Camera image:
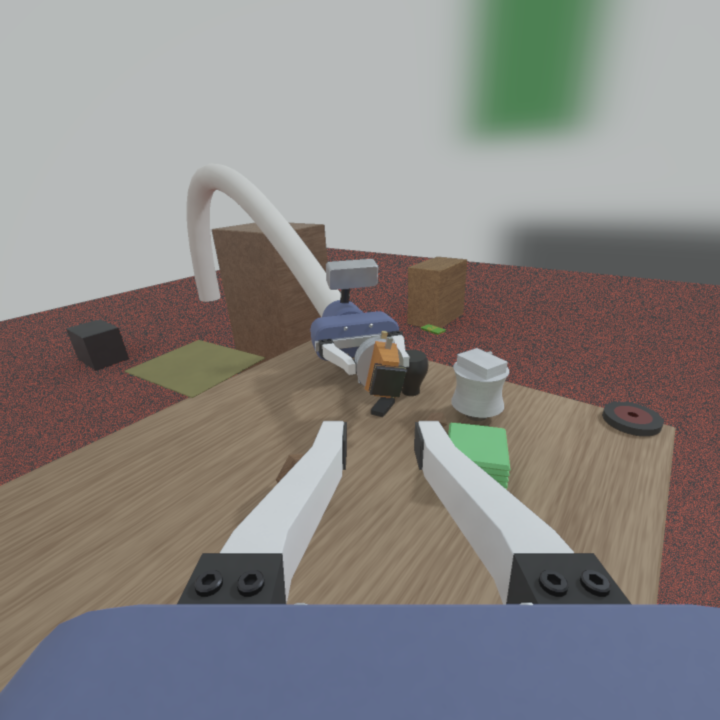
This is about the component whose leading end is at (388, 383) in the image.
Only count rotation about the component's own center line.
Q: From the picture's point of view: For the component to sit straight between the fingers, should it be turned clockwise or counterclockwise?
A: Counterclockwise
